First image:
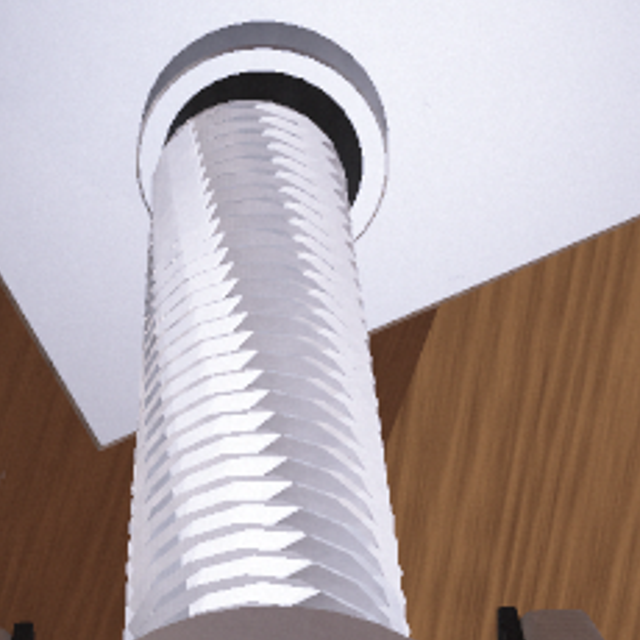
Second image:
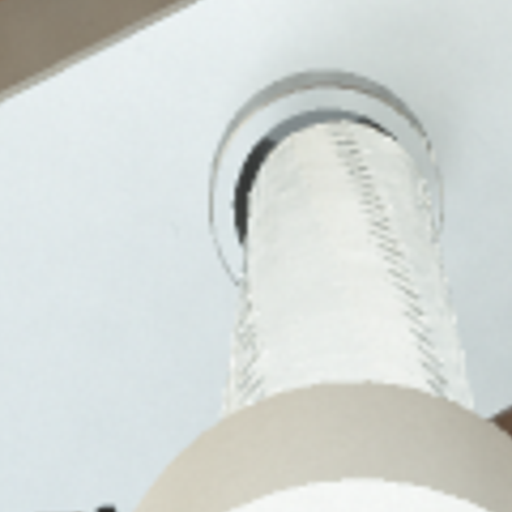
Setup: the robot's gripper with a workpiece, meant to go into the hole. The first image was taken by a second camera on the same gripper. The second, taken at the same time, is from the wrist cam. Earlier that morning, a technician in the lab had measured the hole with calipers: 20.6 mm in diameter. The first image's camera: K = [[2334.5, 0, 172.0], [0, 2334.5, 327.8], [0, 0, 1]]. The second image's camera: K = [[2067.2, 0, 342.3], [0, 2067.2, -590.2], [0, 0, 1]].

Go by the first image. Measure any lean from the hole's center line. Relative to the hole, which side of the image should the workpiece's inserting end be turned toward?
Right
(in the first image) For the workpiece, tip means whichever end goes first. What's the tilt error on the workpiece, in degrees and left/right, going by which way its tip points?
3° left
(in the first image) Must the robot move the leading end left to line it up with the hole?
No
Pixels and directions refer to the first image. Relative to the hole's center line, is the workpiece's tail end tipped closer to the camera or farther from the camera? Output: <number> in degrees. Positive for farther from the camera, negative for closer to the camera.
0
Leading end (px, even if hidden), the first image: (248, 187)
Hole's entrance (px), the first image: (261, 166)
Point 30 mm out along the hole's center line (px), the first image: (253, 288)
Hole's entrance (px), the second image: (327, 205)
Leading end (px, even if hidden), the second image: (340, 212)
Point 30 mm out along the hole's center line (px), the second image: (341, 289)
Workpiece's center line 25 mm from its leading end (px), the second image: (342, 280)
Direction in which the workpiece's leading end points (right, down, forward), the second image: [-0.01, 0.12, 0.99]
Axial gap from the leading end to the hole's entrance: 4.6 mm
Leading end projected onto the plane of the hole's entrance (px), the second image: (338, 200)
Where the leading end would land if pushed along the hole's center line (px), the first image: (250, 170)
